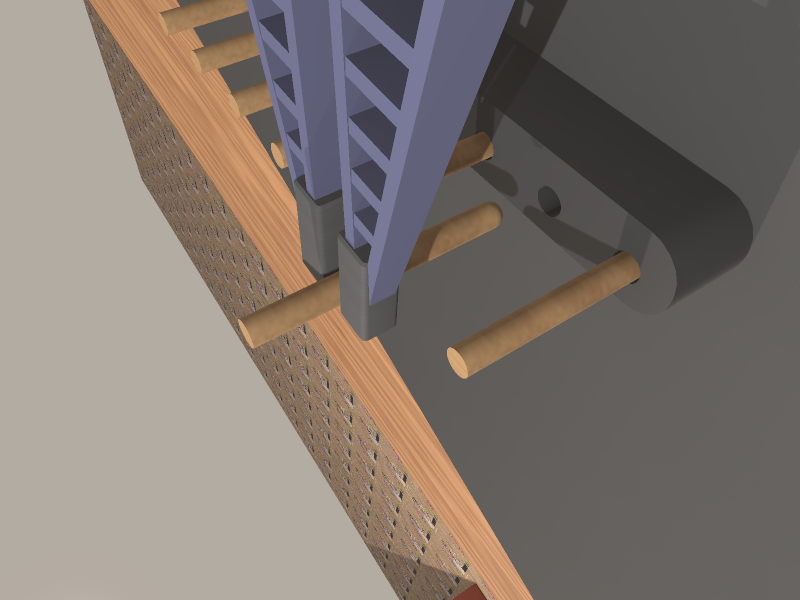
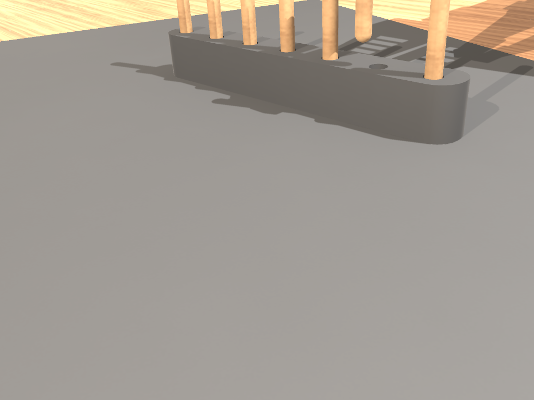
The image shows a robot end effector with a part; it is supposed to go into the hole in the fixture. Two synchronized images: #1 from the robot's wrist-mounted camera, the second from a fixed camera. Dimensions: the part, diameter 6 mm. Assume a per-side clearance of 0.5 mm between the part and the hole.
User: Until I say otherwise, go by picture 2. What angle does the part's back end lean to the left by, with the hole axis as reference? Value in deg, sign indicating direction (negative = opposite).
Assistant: 0
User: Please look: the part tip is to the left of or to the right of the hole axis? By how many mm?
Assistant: 5.8 mm left
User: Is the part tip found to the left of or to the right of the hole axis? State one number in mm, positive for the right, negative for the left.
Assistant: -5.8
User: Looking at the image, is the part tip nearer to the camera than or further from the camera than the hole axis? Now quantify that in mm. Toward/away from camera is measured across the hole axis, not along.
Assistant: 1.1 mm further
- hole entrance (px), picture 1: (549, 201)
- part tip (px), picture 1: (499, 210)
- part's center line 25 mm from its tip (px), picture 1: (400, 258)
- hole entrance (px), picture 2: (378, 66)
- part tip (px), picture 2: (363, 42)
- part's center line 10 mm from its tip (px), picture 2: (363, 13)
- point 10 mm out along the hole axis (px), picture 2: (379, 38)
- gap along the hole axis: 8.6 mm
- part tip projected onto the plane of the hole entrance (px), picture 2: (362, 65)
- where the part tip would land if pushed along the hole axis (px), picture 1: (530, 195)
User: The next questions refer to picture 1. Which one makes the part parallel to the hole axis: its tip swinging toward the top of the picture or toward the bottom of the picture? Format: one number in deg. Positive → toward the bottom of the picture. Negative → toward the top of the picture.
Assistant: 0
